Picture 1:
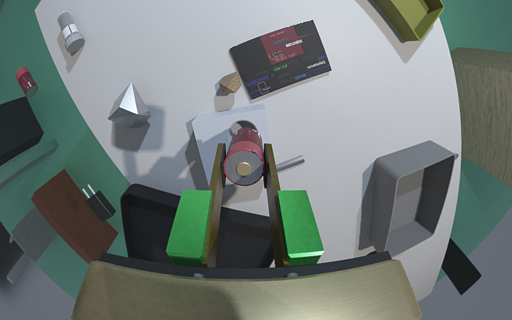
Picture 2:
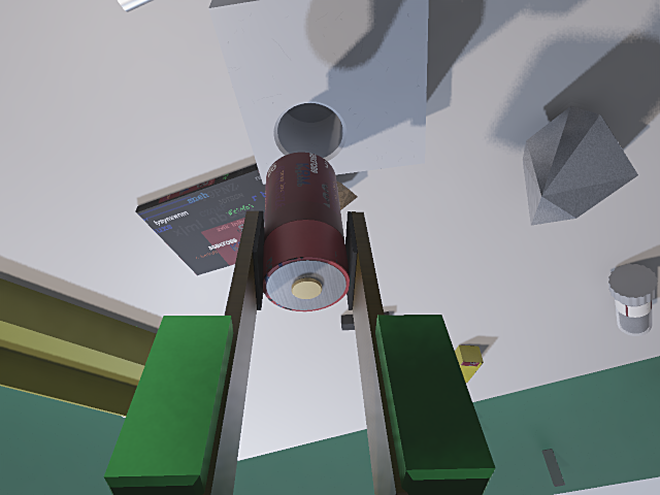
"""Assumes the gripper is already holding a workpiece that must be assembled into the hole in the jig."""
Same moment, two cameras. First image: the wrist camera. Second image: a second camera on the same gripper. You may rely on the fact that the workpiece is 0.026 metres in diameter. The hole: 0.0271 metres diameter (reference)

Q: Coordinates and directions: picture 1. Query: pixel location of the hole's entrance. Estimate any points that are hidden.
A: (242, 134)

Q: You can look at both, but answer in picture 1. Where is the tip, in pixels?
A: (246, 142)

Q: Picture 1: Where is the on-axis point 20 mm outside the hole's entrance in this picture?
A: (242, 141)

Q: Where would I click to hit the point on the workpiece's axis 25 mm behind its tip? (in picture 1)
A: (245, 153)

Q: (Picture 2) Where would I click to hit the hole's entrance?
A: (310, 135)

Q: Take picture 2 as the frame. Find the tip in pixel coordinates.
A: (301, 180)

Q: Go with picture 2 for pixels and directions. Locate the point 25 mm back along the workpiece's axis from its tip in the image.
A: (303, 227)

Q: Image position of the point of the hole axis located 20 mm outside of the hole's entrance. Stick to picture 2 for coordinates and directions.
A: (310, 164)

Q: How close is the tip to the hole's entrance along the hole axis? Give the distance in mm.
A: 27.8 mm

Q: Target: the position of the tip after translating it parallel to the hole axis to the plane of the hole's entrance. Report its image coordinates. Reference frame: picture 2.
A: (301, 138)

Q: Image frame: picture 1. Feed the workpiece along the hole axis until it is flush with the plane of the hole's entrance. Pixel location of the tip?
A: (246, 132)

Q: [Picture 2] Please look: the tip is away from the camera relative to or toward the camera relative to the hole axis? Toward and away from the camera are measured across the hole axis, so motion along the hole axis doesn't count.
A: away

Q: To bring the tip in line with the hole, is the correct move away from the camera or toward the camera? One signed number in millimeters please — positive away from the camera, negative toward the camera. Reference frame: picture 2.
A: -1.9

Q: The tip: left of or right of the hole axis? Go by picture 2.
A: left

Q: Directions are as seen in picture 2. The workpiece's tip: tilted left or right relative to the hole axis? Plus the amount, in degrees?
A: left, 2.4 deg

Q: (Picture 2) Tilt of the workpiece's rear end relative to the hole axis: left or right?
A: right

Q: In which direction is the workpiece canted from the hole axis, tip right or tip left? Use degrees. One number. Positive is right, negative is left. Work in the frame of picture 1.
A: 2.4

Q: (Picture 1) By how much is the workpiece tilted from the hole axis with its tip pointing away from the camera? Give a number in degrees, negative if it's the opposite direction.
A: 0.0
